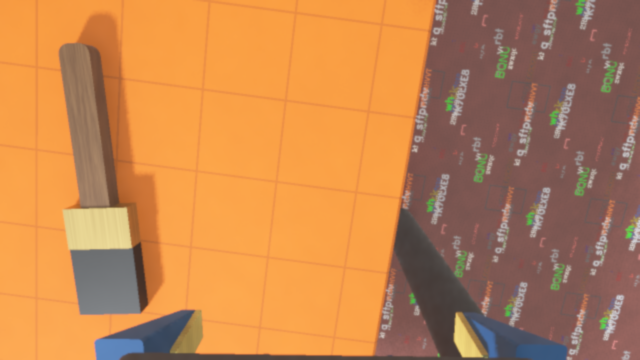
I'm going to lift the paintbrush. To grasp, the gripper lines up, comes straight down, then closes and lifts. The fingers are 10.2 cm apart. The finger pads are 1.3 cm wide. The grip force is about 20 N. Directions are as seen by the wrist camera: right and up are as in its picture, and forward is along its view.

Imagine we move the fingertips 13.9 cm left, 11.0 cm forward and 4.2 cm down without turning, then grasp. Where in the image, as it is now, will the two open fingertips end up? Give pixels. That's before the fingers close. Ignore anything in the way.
(43, 328) and (193, 330)

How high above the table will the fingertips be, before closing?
0.5 cm

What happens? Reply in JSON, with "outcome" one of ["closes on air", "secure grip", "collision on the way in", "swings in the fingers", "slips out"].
{"outcome": "closes on air"}
